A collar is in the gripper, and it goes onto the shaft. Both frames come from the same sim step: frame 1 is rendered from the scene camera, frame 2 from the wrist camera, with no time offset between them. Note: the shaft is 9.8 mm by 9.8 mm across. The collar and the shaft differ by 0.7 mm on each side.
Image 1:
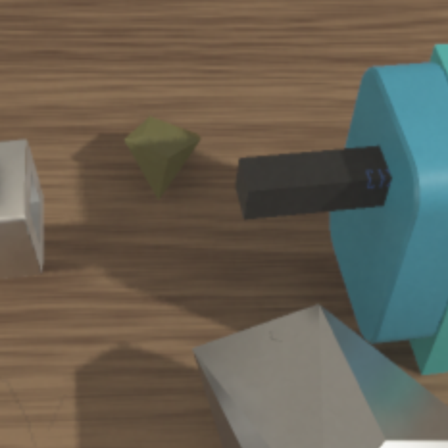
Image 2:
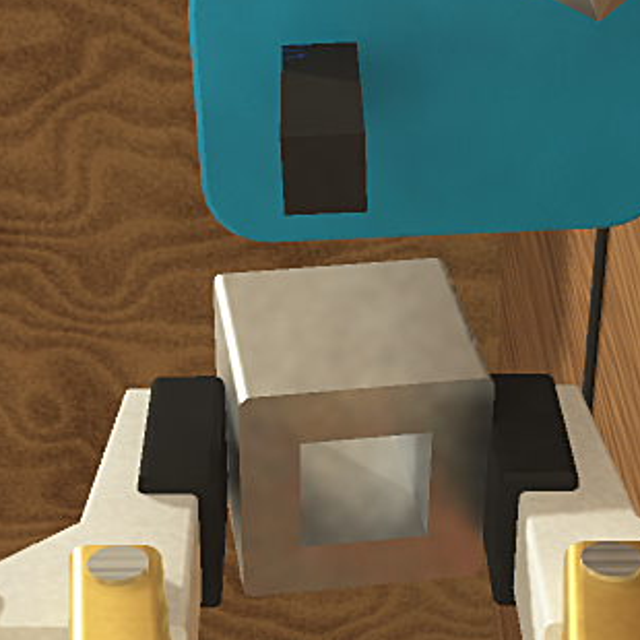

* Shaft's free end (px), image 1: (241, 188)
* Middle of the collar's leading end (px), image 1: (35, 207)
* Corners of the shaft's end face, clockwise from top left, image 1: (239, 157), (248, 191), (243, 219), (235, 186)
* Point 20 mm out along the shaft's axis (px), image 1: (152, 197)
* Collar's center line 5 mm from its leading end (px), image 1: (11, 209)
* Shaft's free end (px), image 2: (324, 175)
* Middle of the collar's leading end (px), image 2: (329, 362)
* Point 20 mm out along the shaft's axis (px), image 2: (326, 247)
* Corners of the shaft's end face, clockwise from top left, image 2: (279, 137), (365, 133), (367, 212), (284, 215)
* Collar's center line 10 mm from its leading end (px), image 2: (346, 423)
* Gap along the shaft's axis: 45.3 mm
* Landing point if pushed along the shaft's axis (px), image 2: (323, 176)
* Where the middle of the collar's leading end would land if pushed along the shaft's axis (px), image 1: (241, 187)

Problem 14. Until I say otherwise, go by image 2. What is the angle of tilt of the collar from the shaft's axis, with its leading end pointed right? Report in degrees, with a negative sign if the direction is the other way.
-8

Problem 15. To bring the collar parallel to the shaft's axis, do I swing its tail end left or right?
Left

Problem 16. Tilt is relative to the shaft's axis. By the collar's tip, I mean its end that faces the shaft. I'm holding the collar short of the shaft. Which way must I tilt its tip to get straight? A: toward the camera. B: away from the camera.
B

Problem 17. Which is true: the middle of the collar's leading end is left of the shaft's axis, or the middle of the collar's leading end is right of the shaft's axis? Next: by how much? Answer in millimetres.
Left, 0.1 mm

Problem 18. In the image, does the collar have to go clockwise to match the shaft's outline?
No.

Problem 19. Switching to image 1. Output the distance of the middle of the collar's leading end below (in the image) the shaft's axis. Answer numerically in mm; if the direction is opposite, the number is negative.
-0.2
